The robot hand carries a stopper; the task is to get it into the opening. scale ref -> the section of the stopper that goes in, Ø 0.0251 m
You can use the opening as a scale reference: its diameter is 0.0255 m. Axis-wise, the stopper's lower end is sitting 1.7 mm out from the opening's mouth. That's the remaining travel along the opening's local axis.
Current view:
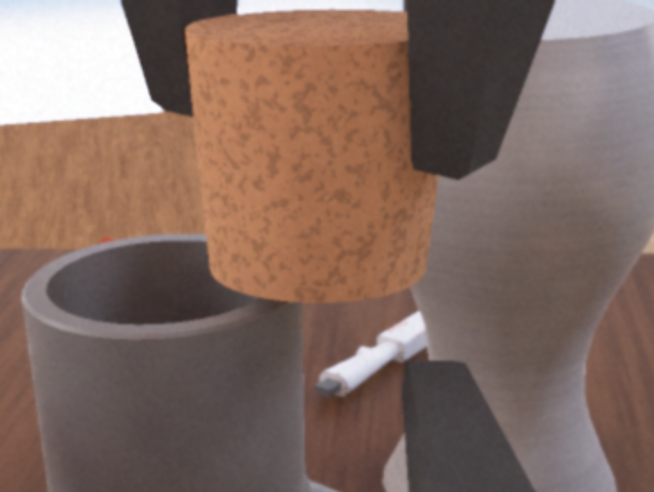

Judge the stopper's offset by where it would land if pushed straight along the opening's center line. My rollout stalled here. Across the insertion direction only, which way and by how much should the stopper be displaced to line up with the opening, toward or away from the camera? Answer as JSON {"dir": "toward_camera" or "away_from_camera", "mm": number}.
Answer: {"dir": "away_from_camera", "mm": 2.9}

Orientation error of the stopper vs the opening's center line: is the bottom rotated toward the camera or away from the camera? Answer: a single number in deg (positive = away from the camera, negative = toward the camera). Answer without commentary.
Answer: -2

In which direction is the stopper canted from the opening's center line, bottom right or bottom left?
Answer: left
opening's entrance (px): (161, 279)
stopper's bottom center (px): (317, 266)
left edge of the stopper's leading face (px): (210, 268)
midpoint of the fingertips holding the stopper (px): (311, 137)
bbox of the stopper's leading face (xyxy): [210, 235, 424, 302]
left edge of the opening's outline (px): (47, 284)
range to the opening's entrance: 13.6 cm
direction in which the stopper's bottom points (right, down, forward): [0.02, 0.90, 0.44]
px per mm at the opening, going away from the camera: 3.3
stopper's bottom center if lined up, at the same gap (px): (160, 264)
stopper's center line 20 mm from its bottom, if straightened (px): (314, 76)
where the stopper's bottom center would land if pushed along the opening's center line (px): (317, 281)
